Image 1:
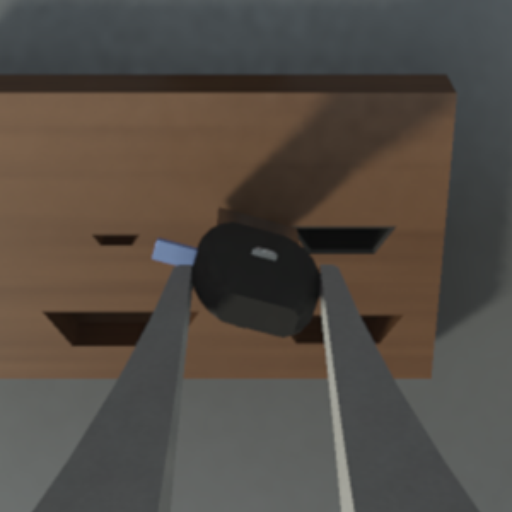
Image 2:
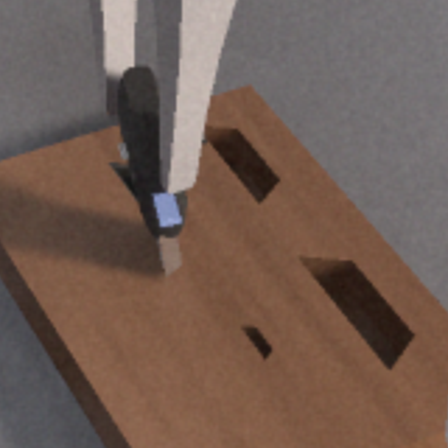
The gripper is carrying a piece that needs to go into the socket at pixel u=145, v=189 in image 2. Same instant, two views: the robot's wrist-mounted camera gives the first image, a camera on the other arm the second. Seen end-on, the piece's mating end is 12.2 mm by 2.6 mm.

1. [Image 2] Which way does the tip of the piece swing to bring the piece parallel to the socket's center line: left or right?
left
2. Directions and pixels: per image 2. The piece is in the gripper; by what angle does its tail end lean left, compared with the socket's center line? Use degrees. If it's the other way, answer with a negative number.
+7
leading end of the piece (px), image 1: (255, 224)
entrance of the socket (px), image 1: (342, 240)
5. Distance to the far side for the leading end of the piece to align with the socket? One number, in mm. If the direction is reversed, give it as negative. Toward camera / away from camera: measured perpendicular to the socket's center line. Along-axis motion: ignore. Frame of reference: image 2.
+13
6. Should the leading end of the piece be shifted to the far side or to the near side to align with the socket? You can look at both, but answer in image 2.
far side
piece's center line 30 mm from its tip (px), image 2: (141, 90)
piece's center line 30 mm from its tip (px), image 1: (257, 314)
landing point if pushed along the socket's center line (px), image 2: (167, 251)
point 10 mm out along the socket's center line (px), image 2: (146, 137)
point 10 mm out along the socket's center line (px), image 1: (347, 275)
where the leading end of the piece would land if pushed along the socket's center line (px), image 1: (255, 222)
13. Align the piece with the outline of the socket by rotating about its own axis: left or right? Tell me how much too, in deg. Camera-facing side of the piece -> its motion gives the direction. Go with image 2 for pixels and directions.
right, 16°
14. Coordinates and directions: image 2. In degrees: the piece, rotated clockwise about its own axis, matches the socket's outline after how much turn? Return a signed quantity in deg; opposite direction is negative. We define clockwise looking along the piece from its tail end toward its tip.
-16
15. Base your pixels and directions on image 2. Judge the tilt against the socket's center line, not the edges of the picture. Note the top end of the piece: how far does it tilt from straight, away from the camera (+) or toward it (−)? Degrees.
-3°
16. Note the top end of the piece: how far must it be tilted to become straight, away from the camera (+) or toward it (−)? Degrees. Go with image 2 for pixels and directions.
3°
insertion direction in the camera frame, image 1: [0.00, -0.40, 0.92]
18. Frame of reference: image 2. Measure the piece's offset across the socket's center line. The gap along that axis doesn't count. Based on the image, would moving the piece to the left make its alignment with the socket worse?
No
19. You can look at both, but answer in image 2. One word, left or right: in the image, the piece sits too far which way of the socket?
right
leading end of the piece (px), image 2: (167, 247)
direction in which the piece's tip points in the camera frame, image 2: [0.17, 0.73, 0.66]
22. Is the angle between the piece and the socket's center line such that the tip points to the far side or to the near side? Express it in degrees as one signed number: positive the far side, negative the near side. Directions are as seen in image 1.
+8
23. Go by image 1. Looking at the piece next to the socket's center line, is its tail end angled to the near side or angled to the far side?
near side
